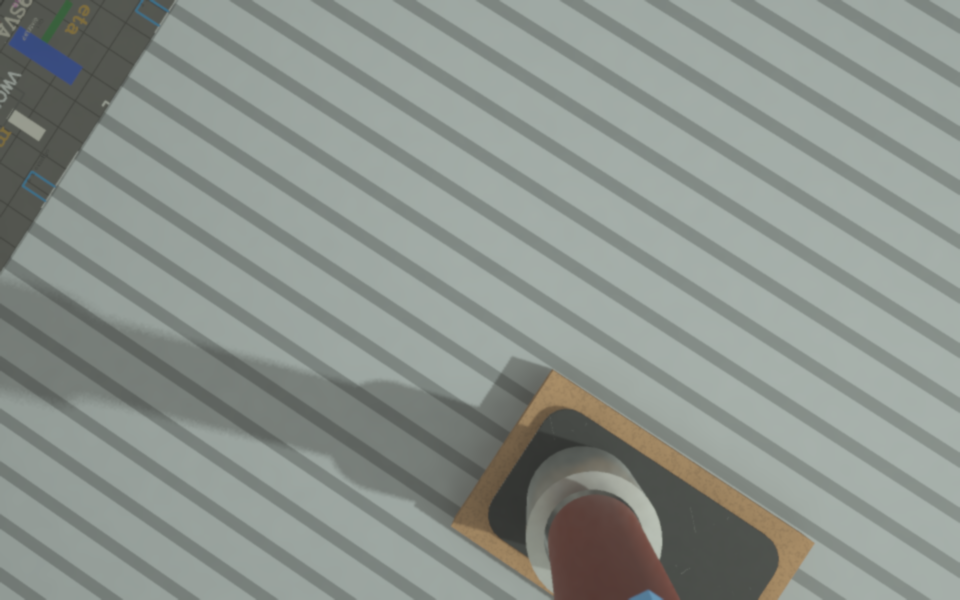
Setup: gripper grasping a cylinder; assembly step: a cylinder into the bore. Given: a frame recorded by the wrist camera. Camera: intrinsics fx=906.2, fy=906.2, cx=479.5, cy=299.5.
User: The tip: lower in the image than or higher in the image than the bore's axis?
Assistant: higher

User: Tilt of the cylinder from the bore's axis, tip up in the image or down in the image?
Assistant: up

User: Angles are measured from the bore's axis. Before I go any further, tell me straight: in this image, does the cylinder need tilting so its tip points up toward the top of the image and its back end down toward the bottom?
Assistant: No

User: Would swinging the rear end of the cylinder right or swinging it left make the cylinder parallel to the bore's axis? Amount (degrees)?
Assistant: 1 degree left

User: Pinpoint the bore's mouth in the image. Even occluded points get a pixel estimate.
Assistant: (593, 539)

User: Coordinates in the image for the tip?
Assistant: (595, 540)

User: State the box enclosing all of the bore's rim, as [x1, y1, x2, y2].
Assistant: [544, 489, 643, 589]

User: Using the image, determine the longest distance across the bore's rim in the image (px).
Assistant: 101

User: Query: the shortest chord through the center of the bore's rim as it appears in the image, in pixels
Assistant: 98

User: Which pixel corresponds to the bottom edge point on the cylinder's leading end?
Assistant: (595, 581)

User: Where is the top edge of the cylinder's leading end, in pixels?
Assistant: (595, 499)

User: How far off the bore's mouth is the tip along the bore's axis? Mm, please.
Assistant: Can't tell exactly when looking along the axis: about 4 to 34 mm. A look from the side would help.

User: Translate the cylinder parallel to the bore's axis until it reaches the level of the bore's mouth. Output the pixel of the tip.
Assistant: (593, 534)
